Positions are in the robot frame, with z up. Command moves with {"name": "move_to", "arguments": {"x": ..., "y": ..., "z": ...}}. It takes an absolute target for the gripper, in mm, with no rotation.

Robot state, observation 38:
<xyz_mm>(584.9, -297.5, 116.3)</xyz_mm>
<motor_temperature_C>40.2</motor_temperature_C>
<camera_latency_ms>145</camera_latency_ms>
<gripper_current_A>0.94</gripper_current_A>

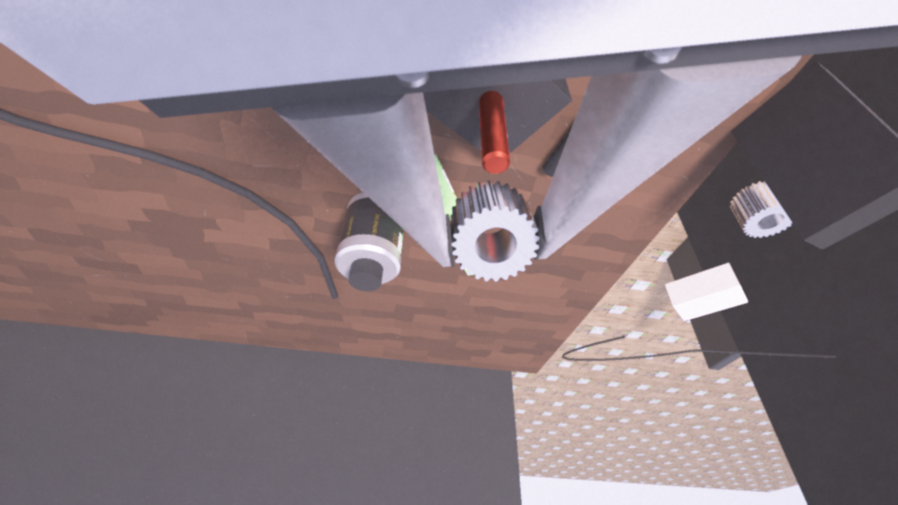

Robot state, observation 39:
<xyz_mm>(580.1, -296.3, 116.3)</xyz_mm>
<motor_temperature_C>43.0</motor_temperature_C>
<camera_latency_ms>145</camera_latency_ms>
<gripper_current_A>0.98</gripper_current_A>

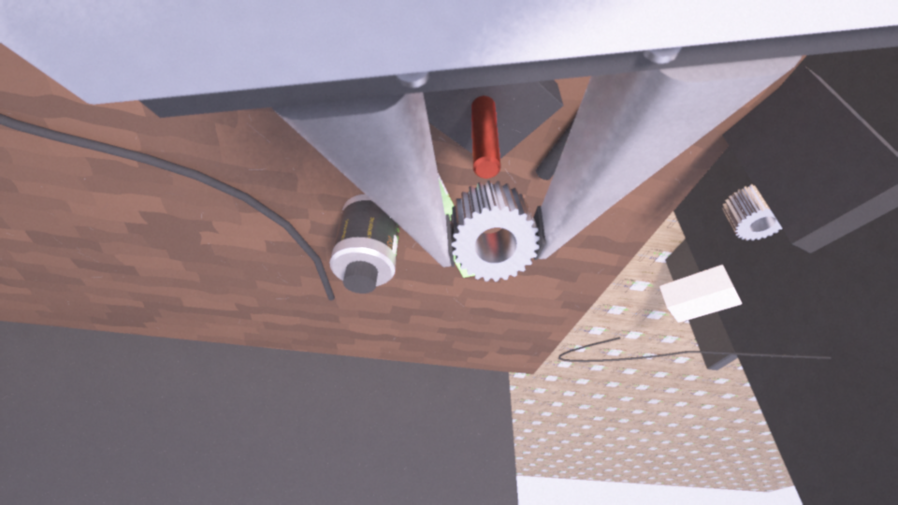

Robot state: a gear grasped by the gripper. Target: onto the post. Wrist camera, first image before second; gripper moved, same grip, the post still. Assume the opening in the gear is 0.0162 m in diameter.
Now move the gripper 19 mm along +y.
{"name": "move_to", "arguments": {"x": 580.1, "y": -277.3, "z": 116.3}}
